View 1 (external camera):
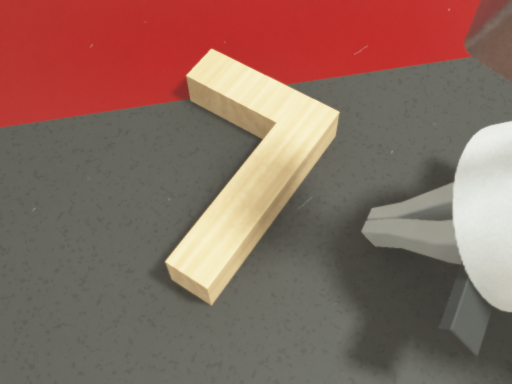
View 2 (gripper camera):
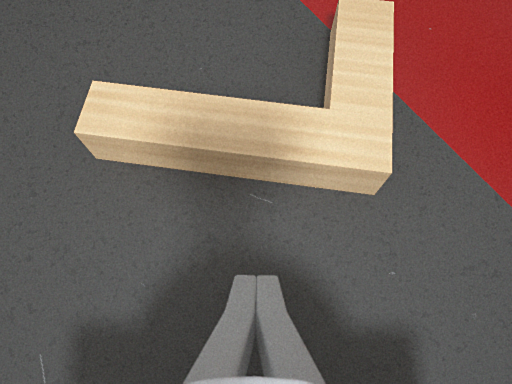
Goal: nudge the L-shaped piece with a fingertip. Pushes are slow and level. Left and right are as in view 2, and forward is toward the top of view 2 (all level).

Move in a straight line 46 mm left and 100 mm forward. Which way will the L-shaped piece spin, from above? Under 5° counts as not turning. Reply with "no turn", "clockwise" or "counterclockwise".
clockwise
